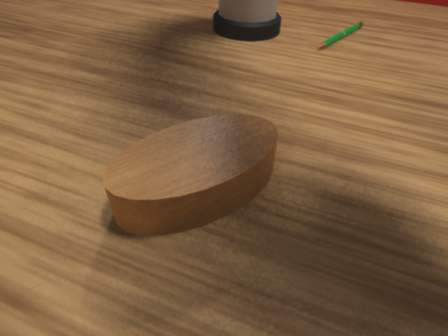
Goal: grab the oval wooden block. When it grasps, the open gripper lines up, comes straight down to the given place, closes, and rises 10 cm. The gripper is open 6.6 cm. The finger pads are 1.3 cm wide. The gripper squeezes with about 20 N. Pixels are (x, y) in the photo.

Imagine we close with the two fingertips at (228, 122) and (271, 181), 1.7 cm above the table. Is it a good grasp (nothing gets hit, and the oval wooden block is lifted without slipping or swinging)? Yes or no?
Yes
